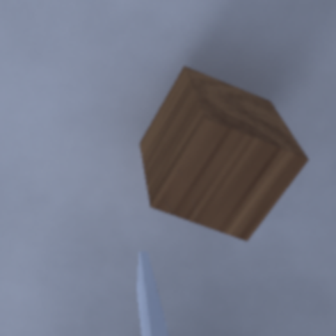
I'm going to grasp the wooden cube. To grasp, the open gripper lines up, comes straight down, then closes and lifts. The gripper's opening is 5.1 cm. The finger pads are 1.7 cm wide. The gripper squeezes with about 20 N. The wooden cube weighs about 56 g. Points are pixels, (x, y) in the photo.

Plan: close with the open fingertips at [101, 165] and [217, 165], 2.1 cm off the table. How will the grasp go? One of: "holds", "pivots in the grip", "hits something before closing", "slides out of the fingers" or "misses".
hits something before closing
